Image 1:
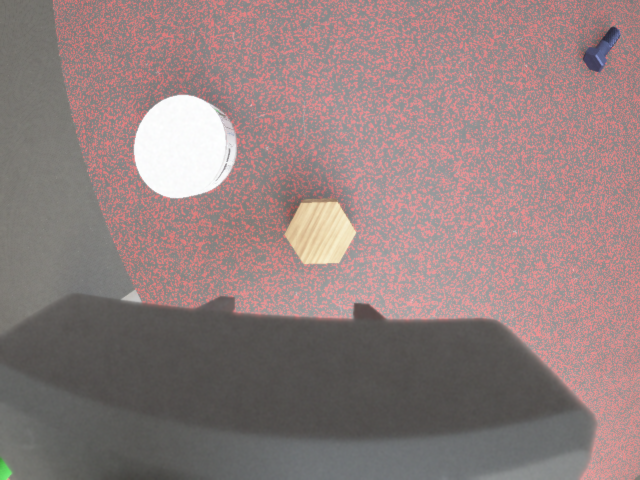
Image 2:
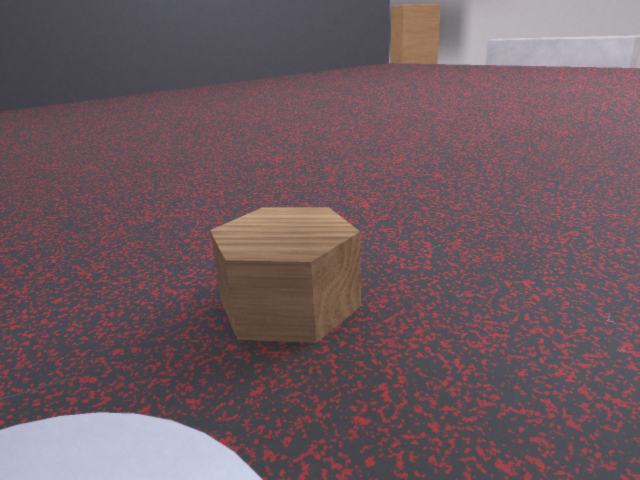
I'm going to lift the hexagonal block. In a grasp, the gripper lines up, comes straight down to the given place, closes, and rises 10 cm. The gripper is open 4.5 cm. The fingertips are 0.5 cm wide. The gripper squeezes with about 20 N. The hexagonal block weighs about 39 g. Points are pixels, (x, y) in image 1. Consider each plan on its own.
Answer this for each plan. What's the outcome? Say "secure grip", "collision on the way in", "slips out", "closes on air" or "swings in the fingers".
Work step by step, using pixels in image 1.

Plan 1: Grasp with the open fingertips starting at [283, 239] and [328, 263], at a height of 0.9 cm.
Way in: clear.
The fingers overlap it by 2.3 cm from their tips.
They meet a corner or a slope.
That's too steep for friction to hold.
Answer: slips out

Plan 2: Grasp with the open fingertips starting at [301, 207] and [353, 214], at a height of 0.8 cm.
Way in: a finger hits the hexagonal block at [299, 208].
Answer: collision on the way in
